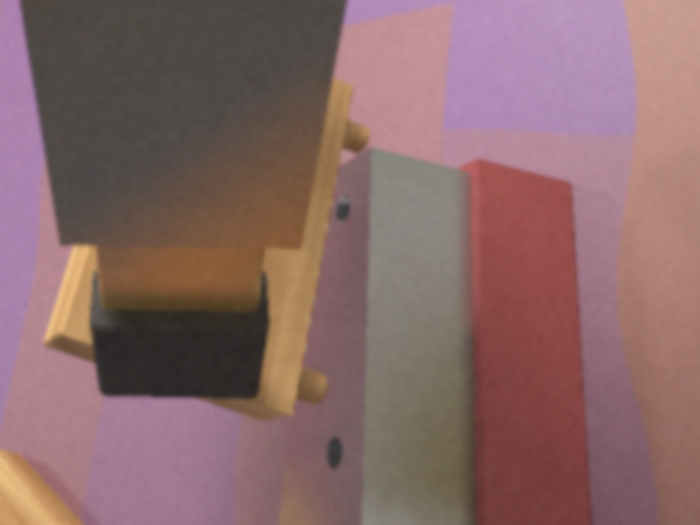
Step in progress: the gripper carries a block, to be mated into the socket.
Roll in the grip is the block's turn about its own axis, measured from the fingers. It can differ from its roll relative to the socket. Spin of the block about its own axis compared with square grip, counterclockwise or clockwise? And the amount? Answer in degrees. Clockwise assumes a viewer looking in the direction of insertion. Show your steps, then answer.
Across its leading end, its midline runs from (318,406) to (366,129)
Square in the fingers, that would run from (344,393) to (343,149)
So it's rolled about 17° clockwise
=> 17° clockwise

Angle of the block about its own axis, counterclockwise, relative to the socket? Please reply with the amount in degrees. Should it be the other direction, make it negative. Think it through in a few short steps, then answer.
Across its leading end, its midline runs from (318,406) to (366,129)
Matched to the socket, that would run from (315,406) to (368,128)
So it's rolled about 2° counterclockwise
=> +2

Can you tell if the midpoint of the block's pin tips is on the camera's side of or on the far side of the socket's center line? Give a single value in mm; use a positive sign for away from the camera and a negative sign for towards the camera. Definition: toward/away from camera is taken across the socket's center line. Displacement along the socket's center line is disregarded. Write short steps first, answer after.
Leading end at (343,258), socket at (338,325)
Gap along the axis ≈ 10.4 mm
Pushed straight in, it lands at (395,269)
Its miss has a component of 46.2 px towards the camera
Scale that way ≈ 2.82 px/mm
Offset = 46.2 / 2.82 = 16.4 mm
=> -16.4

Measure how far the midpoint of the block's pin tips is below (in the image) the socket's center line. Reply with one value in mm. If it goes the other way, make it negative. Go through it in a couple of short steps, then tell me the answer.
Leading end at (343,258), socket at (338,325)
Gap along the axis ≈ 10.4 mm
Pushed straight in, it lands at (395,269)
Its miss has a component of 66.0 px up in the image
Scale that way ≈ 5.45 px/mm
Offset = 66.0 / 5.45 = 12.1 mm
=> -12.1

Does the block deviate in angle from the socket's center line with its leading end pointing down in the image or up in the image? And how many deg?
9° down

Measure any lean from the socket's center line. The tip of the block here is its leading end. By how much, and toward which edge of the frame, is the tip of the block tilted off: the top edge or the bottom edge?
9° toward the bottom edge

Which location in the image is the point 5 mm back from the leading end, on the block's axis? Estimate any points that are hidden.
(318,248)

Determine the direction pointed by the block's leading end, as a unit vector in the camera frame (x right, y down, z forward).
[0.91, 0.37, 0.21]

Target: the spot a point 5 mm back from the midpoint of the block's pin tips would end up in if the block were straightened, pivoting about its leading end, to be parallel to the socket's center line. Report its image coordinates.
(318,252)
